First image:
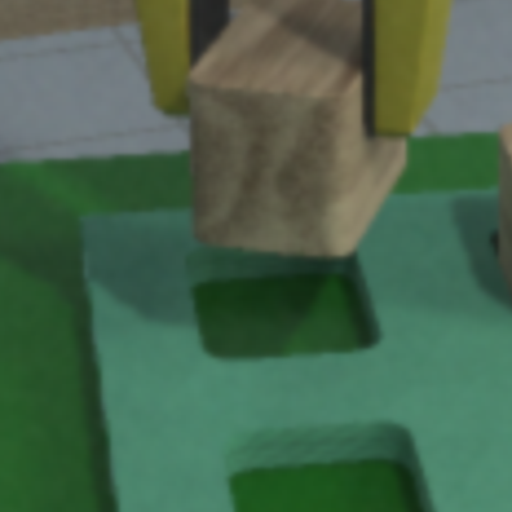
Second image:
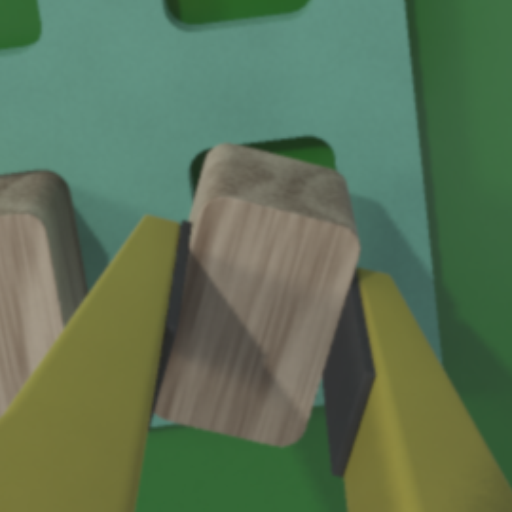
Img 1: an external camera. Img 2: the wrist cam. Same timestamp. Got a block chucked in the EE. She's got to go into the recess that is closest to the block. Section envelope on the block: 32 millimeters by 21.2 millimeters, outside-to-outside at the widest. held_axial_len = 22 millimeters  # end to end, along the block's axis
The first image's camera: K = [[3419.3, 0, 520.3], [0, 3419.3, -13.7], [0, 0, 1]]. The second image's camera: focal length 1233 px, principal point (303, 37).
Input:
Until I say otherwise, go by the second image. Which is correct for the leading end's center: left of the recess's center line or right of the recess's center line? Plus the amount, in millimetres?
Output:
left, 2.9 mm

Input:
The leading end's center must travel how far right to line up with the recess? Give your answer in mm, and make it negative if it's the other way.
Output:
2.9

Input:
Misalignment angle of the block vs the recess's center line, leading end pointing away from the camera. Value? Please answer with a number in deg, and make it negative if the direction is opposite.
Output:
0.0

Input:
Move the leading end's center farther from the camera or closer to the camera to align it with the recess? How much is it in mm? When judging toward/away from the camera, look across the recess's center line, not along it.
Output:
farther, 4.7 mm

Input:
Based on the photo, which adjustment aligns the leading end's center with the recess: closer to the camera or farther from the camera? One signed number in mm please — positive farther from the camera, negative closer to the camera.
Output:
4.7

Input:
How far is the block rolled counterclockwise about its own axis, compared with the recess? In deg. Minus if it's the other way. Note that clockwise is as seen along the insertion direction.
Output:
-22.6

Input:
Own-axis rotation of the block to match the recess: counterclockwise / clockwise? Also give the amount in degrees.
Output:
counterclockwise, 22.6°
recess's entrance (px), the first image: (281, 296)
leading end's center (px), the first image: (301, 199)
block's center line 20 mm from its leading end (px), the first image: (299, 58)
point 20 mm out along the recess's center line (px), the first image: (279, 160)
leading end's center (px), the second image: (253, 256)
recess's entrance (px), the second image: (272, 242)
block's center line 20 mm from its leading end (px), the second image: (253, 317)
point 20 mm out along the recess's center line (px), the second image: (274, 296)
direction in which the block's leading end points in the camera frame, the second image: [-0.04, -0.22, 0.97]
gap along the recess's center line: 16.4 mm
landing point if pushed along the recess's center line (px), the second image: (254, 215)
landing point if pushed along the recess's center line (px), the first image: (303, 312)
